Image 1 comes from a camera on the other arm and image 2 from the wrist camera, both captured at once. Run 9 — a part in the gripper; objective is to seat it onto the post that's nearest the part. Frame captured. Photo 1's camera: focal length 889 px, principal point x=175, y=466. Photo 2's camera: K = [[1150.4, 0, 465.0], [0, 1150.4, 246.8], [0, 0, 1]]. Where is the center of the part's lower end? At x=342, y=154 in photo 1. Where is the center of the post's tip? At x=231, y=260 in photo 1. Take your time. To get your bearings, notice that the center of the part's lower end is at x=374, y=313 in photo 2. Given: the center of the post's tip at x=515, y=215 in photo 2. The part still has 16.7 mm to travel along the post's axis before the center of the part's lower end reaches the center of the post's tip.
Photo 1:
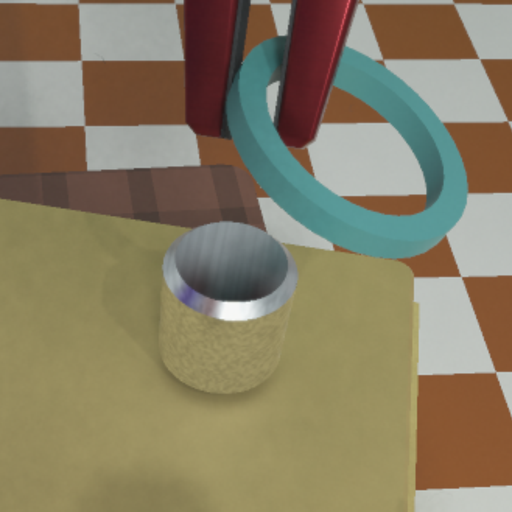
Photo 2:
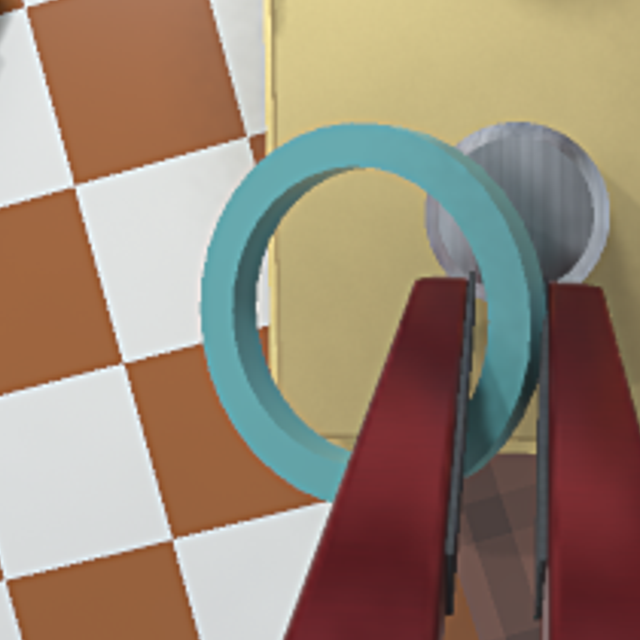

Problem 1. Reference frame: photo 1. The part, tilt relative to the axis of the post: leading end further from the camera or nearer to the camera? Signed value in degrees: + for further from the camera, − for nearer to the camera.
0.2
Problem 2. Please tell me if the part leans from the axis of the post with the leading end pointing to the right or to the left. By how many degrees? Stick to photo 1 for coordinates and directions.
20.7° left
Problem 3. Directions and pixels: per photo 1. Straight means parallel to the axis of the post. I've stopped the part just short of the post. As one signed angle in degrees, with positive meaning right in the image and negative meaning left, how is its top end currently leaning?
20.7°
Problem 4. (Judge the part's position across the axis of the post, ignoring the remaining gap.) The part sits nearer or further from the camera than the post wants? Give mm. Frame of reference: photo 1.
Further, 11.0 mm.
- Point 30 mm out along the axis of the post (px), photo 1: x=253, y=106
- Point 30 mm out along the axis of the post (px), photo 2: x=498, y=221
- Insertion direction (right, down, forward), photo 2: [0.10, -0.05, 0.99]
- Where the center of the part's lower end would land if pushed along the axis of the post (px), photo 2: x=398, y=298
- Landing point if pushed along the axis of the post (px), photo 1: x=322, y=232
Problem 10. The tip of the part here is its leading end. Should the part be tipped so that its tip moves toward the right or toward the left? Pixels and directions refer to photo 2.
Its tip should move toward the left.
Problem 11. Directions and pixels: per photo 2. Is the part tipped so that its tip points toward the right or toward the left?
Its tip points toward the right.
